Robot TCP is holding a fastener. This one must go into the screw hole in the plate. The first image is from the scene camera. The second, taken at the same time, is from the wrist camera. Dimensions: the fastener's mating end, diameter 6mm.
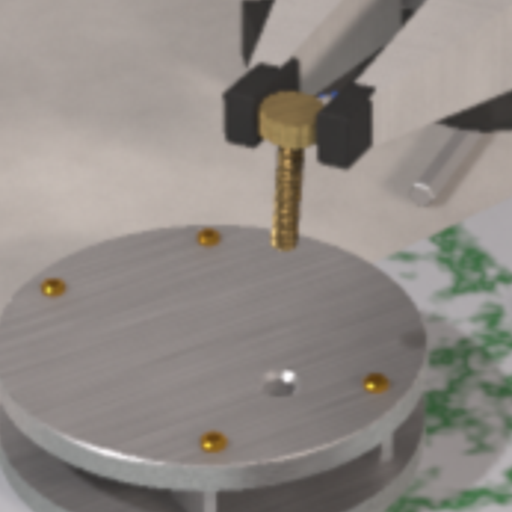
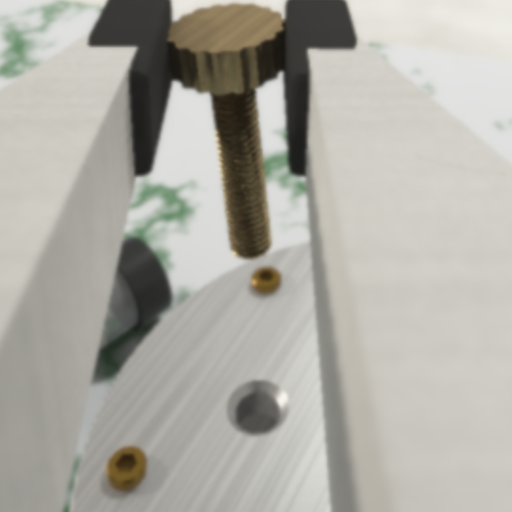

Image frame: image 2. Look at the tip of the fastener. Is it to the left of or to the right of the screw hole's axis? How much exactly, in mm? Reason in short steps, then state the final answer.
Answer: Lower end at [251, 245], screw hole at [257, 407]
Gap along the axis ≈ 35.2 mm
Pushed straight in, it lands at [257, 418]
Its miss has a component of 0.9 px to the left
Scale that way ≈ 6.26 px/mm
Offset = 0.9 / 6.26 = 0.1 mm
=> 0.1 mm left
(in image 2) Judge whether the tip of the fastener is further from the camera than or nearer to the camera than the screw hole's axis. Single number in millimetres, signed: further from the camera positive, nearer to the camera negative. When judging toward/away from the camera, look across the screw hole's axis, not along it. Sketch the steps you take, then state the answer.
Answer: Image 2: lower end at [251, 245], screw hole at [257, 407]
Image 1: lower end at [284, 244], screw hole at [278, 383]
Let g be the gap along the axis, d the offset away from image 2's camera, and s the offset to the right in image 2
s ≈ -0.1 mm
In image 2 it looks 19.7 mm out along the axis: 0.61 g + 0.8 d = 19.7
In image 1 it looks 29.9 mm out along the axis: 0.82 g - 0.51 d + 0.25 s = 29.9
Solving: g = 35.1 mm, d = -2.2 mm
=> -2.2
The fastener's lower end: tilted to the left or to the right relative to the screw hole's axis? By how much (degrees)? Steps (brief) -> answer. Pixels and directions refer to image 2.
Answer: Lower end at [251, 245]
30 mm back along its center line: [228, 54]
If it were straight, that would be at [244, 54]
The difference has a component of 15.5 px to the left
At about 8.19 px/mm, that's 15.5 / 8.19 = 1.9 mm
Its back end leans asin(1.9 / 30) = 4° that way, so its lower end points to the right
=> 4° right
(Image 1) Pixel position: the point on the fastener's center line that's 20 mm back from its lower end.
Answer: [290, 165]
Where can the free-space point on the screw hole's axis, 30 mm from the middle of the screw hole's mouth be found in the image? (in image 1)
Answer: [279, 268]
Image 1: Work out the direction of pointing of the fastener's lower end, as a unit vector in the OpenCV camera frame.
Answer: [-0.08, 0.84, 0.53]
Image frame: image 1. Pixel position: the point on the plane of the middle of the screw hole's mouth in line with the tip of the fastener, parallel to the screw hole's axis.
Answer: [283, 379]
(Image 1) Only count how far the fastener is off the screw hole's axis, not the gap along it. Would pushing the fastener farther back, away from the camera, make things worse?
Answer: Yes
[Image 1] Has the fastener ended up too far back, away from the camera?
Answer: Yes
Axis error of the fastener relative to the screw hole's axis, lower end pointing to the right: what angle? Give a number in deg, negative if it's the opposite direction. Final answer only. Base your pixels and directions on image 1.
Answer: -3
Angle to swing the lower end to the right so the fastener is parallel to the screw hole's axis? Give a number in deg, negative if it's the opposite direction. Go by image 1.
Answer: +3
